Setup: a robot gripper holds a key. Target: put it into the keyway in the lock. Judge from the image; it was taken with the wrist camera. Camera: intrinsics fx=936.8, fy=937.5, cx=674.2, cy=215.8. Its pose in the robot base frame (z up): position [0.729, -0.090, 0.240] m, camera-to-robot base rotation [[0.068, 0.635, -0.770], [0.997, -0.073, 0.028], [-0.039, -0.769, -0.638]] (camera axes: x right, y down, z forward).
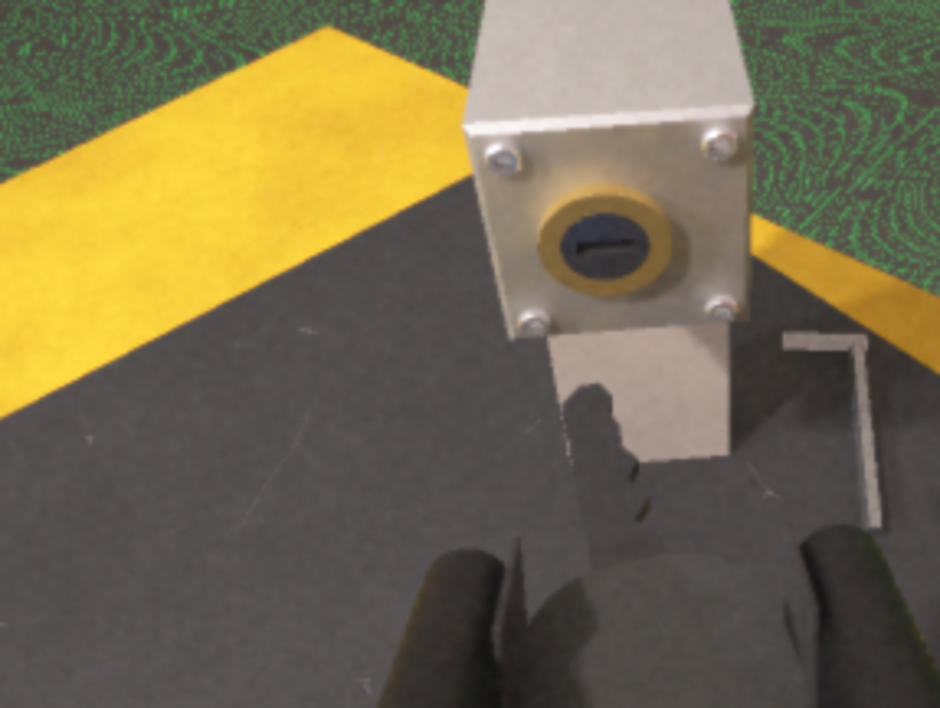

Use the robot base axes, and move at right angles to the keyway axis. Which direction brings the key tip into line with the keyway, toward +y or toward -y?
+y
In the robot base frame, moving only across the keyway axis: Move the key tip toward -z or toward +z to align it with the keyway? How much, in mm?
0.3 mm -z
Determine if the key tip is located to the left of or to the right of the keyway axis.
Left
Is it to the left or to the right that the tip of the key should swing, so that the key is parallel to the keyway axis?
Right
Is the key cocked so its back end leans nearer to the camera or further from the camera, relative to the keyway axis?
Nearer
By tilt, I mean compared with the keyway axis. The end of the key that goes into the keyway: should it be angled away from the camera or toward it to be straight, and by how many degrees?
Toward the camera, 9°
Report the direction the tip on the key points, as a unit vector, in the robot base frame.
[-0.98, -0.17, -0.14]
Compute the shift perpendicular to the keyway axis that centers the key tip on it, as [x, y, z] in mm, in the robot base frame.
[0.0, 2.4, -0.3]
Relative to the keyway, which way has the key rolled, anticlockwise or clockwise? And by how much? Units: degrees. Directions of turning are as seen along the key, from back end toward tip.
1° clockwise
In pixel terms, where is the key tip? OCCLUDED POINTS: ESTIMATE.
(590, 390)
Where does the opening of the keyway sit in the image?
(605, 247)
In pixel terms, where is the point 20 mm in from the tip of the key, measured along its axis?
(615, 496)
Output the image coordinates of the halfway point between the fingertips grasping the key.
(656, 610)
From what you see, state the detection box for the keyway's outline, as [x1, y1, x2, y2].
[575, 239, 634, 255]
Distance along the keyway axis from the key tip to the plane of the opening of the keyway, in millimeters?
30.4 mm
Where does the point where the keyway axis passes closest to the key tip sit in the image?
(607, 390)
